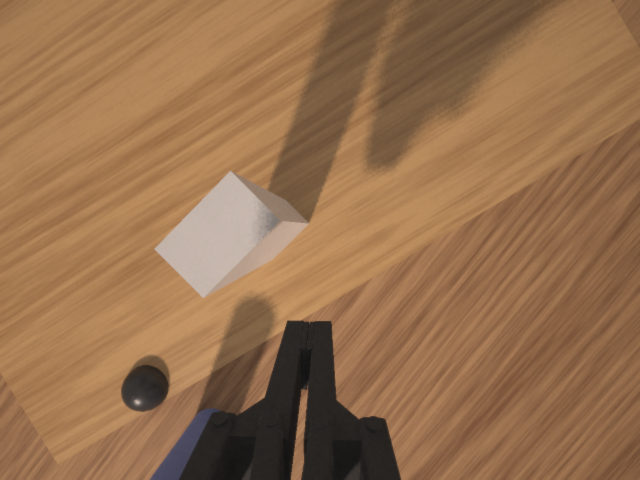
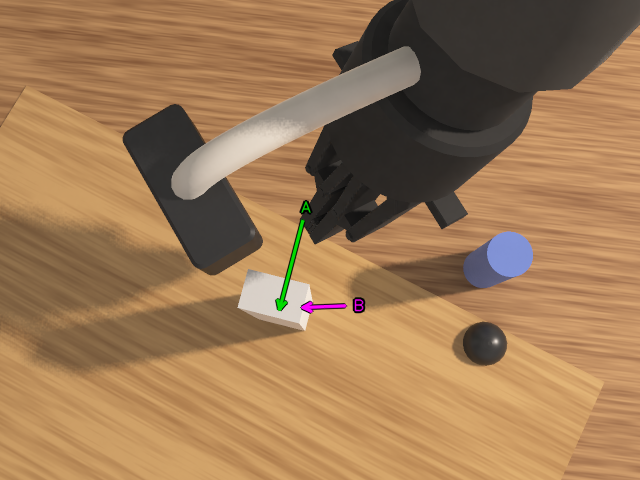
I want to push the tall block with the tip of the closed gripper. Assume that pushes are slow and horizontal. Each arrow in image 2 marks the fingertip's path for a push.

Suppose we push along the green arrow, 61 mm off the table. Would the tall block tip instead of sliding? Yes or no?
Yes
